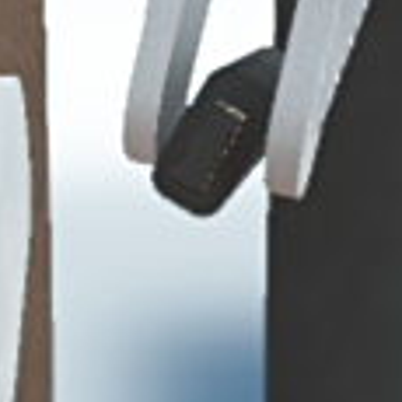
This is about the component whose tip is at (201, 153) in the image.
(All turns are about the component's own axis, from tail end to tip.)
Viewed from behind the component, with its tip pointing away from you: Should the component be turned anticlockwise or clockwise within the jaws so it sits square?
Clockwise
